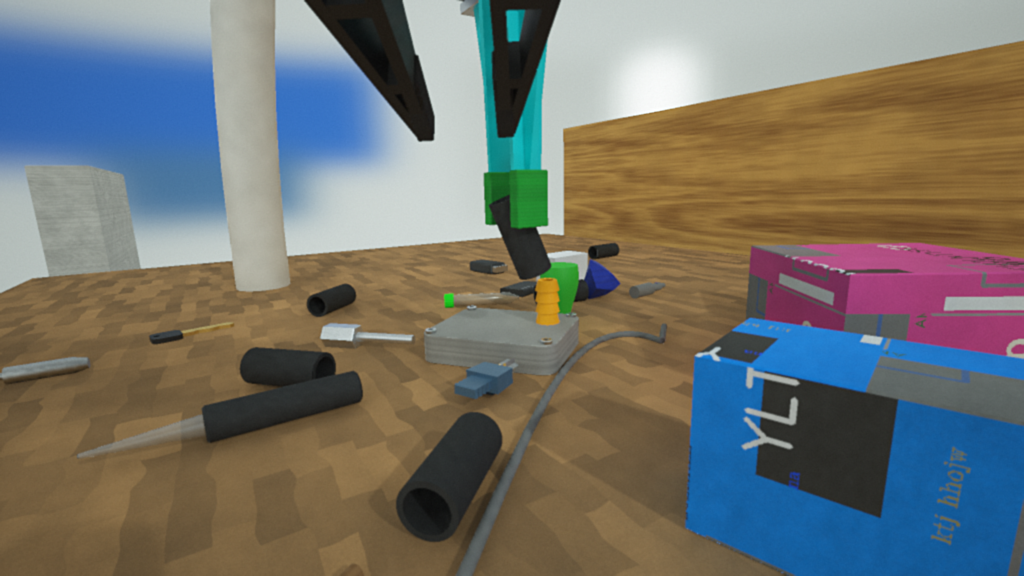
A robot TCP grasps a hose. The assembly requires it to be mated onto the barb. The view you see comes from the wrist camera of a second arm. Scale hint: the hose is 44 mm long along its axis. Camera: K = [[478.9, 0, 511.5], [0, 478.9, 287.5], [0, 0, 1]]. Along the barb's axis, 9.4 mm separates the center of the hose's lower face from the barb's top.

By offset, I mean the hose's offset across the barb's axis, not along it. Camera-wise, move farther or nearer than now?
Farther
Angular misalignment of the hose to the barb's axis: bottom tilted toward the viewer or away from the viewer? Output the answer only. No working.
away
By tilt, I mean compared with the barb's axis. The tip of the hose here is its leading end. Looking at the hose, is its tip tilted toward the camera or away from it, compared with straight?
away
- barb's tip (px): (547, 279)
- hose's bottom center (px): (535, 272)
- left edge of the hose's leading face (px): (519, 278)
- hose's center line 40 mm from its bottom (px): (508, 205)
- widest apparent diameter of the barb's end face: 19 px
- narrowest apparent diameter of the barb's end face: 4 px
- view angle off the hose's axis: 73.4 deg
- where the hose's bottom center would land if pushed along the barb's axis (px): (535, 288)
